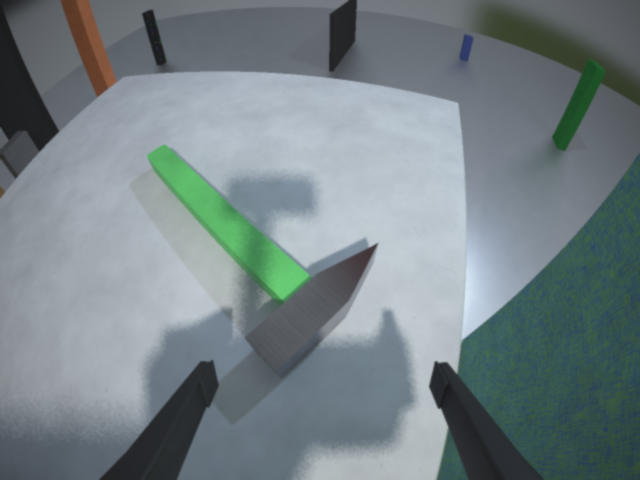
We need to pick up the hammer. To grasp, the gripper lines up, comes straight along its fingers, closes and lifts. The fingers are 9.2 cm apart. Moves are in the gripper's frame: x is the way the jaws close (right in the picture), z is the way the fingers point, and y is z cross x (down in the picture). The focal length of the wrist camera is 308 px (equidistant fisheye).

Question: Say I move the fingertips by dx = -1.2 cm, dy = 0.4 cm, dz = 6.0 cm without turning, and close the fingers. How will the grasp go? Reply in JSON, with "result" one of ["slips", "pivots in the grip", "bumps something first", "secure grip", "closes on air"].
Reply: {"result": "secure grip"}

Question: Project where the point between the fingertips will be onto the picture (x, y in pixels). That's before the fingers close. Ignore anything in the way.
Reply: (303, 317)

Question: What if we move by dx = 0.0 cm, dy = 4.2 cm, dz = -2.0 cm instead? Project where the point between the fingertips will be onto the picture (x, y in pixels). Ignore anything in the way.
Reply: (323, 472)

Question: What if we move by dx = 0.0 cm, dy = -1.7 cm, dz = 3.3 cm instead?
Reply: (324, 306)

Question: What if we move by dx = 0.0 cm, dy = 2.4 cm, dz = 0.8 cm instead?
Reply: (323, 405)
